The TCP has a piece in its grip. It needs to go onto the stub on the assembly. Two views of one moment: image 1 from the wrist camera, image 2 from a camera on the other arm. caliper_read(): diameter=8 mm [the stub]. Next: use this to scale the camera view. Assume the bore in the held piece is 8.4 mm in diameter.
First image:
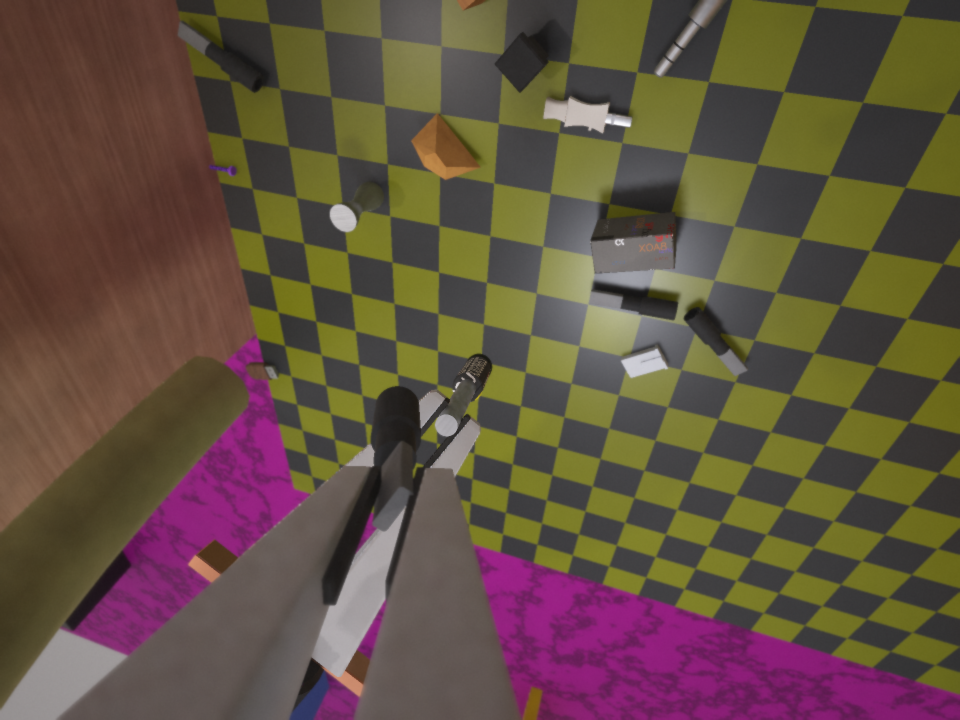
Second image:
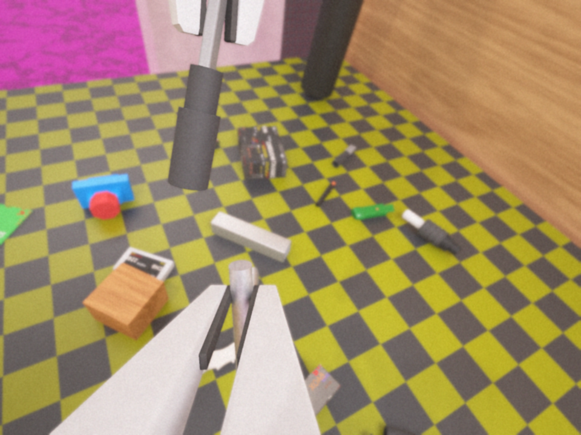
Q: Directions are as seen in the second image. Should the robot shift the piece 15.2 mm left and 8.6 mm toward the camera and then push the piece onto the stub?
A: Not yet. That move goes the wrong way. Swing the piece's back end 14° left, pivoting on its leading end. Shift the piece 15.2 mm right and 8.6 mm toward the camera. Then guide it straight on.
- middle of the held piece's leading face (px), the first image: [397, 406]
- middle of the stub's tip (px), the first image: [446, 425]
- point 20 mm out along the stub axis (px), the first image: [435, 444]
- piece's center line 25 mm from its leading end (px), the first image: [395, 439]
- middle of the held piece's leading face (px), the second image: [188, 185]
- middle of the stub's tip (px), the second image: [240, 265]
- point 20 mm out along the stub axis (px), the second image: [237, 210]
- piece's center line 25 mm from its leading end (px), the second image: [200, 109]
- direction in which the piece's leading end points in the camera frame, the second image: [-0.24, 0.94, 0.25]
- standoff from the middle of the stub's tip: 27.4 mm
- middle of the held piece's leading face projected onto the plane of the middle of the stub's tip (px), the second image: [195, 259]
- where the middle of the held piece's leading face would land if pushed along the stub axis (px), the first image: [417, 385]
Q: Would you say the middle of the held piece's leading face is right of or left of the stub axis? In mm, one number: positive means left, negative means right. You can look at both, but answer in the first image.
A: 10.2
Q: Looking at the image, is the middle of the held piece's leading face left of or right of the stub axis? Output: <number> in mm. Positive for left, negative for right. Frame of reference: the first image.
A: 10.2
